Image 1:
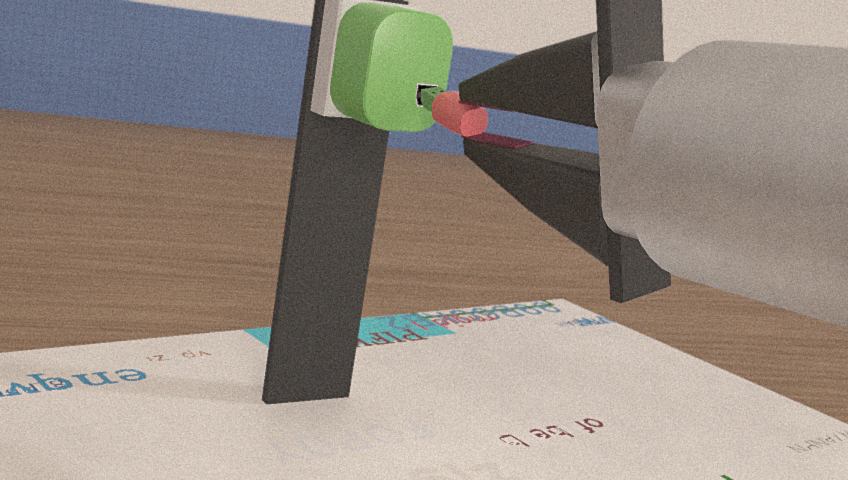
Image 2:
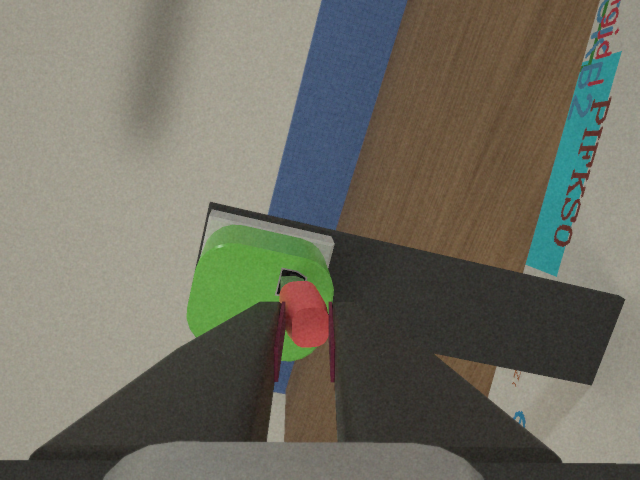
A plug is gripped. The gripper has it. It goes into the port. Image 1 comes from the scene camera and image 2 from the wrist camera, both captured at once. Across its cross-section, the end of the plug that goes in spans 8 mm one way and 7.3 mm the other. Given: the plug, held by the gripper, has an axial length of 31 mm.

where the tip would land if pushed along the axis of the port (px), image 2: [291, 284]
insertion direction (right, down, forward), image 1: [-0.54, -0.27, 0.80]

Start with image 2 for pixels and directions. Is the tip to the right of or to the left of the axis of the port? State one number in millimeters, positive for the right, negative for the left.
0.0

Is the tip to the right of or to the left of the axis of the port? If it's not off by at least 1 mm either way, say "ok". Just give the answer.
ok
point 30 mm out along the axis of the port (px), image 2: [296, 319]

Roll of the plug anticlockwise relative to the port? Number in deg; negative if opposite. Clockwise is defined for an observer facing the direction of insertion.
+14
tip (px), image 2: [291, 287]
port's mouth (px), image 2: [291, 284]
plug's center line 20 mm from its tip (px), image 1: [457, 112]

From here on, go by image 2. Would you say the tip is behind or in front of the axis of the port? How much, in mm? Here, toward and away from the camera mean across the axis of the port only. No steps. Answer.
behind, 0.1 mm
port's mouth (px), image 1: [425, 95]
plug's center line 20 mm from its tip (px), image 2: [303, 311]

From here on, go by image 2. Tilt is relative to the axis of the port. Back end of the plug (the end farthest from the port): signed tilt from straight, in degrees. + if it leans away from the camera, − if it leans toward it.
2°

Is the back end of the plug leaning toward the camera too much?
No
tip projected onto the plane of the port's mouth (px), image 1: [425, 95]
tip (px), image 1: [429, 96]
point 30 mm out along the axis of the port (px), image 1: [470, 110]

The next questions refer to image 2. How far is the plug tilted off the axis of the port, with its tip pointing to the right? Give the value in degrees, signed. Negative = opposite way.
-7

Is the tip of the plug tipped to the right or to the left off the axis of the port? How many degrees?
left, 7°
